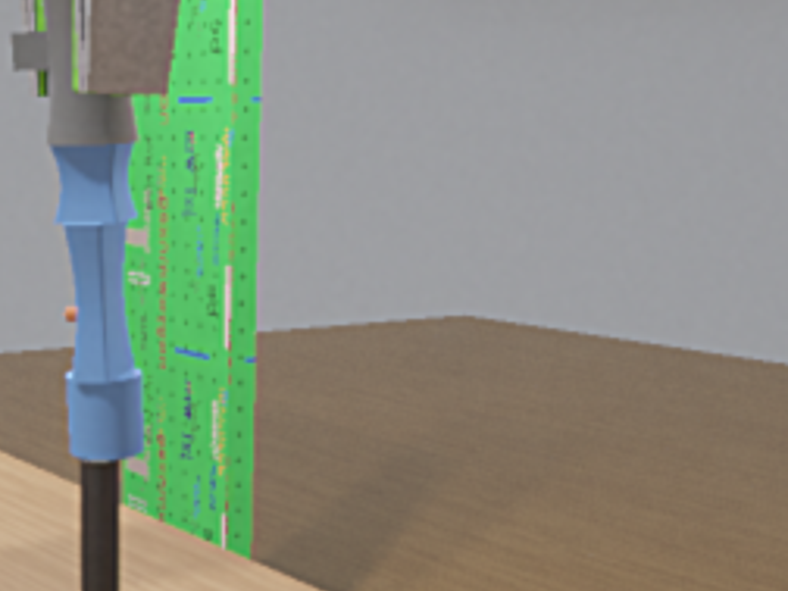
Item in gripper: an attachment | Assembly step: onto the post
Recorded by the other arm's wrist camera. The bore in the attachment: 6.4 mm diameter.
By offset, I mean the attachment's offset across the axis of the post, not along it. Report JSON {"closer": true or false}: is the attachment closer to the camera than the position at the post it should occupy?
{"closer": true}

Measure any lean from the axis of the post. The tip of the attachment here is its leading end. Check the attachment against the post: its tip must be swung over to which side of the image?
Left

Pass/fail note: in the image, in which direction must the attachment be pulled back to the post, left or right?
Left

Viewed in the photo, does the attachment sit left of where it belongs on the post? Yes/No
No
